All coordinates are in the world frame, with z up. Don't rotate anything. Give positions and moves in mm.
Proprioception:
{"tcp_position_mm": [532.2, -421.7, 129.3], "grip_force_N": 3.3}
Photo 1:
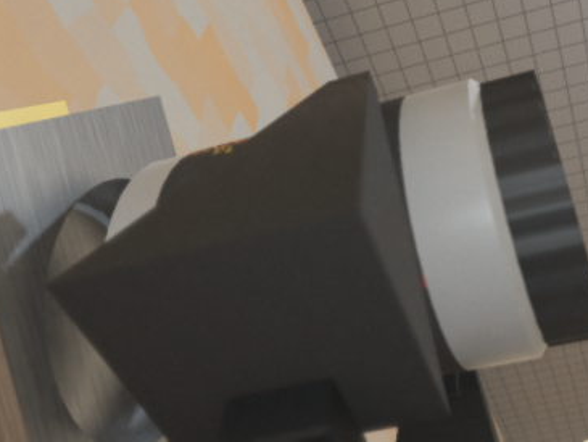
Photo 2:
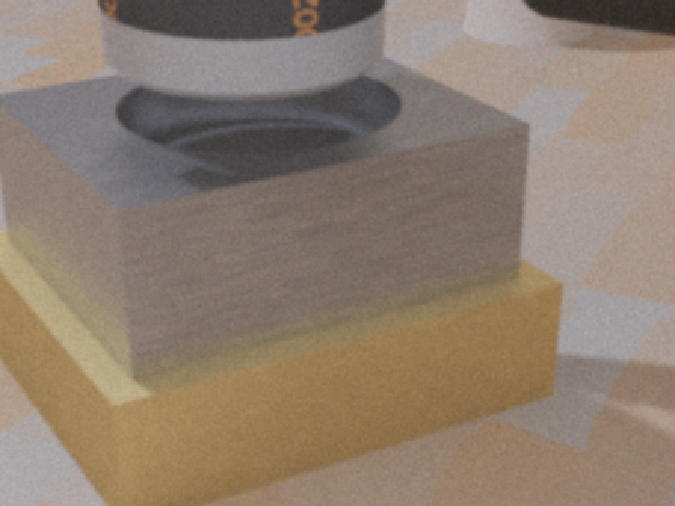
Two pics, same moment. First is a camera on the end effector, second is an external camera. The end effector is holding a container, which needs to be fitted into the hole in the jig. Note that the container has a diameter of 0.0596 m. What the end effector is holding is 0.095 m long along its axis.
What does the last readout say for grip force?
3.3 N

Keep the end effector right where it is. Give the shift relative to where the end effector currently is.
[0.0, 0.0, 0.0]
